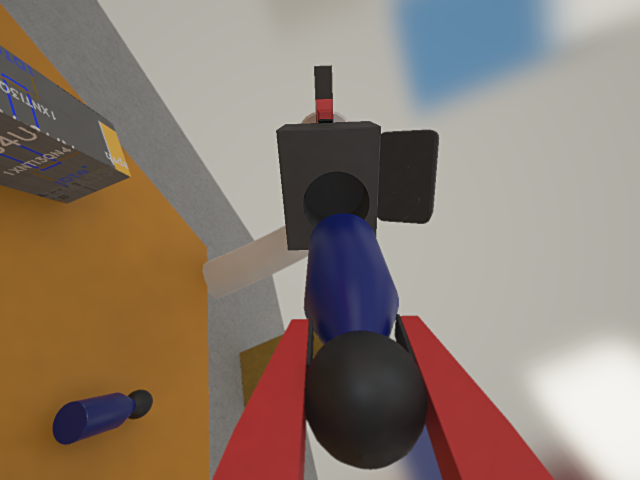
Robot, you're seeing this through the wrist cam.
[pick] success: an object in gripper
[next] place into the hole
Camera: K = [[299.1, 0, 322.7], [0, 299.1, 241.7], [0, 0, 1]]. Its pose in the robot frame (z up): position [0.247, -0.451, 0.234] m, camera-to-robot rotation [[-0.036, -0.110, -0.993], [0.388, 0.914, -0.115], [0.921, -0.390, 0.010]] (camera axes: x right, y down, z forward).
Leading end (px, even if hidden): (342, 244)
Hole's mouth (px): (336, 204)
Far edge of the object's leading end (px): (346, 271)
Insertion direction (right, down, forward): [0.00, -0.43, 0.90]
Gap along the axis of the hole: 25.2 mm
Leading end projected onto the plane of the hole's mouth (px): (339, 221)
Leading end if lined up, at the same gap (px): (338, 224)
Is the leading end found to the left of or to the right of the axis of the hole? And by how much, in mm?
Right, 0.4 mm
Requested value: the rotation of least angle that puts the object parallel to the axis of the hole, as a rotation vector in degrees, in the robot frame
[0, 0, 0]
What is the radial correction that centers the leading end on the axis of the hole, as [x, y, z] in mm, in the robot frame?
[4.7, -7.5, 1.5]
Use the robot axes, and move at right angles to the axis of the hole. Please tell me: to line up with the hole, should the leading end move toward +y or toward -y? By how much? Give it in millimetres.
-y, 7.5 mm
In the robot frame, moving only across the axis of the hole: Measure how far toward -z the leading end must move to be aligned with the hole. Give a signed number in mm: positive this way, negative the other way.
-1.5
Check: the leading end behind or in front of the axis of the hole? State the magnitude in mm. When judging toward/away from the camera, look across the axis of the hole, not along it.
Behind, 9.0 mm
